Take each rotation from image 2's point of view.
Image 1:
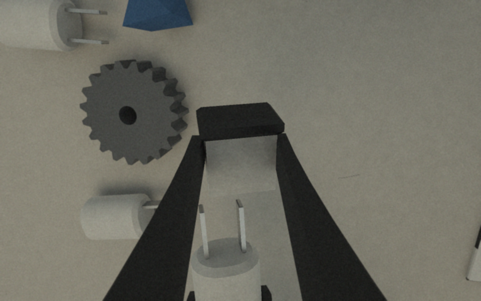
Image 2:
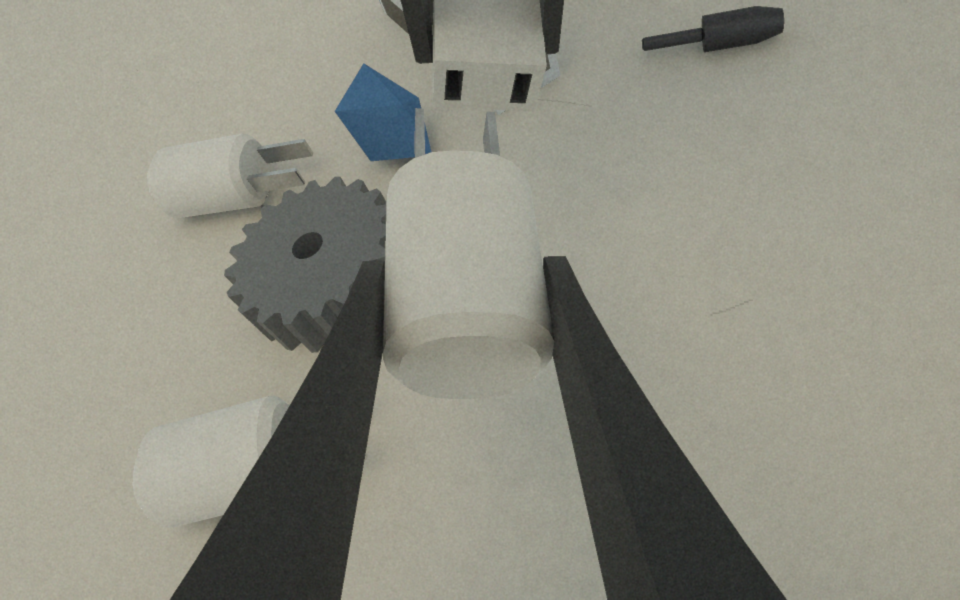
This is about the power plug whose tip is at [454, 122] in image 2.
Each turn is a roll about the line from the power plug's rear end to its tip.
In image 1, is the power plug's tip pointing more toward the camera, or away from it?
toward

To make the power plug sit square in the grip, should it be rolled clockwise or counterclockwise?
counterclockwise
